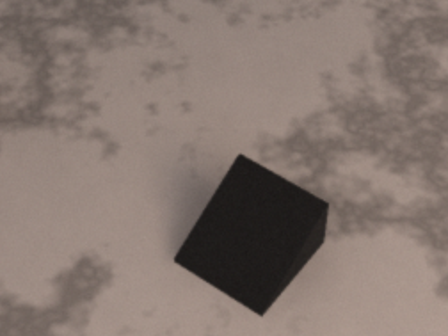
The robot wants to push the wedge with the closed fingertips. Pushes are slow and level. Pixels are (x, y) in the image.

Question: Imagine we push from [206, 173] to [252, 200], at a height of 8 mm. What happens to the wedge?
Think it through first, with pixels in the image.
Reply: In the image, it goes mostly right.
The center of mass is at [259, 228]. Projected to the push's height, it's at [259, 233].
The push's line passes above the center of mass.
Pushing right, above the center of mass, turns it clockwise.
Answer: It slides, and turns clockwise by about 10° (seen from above).
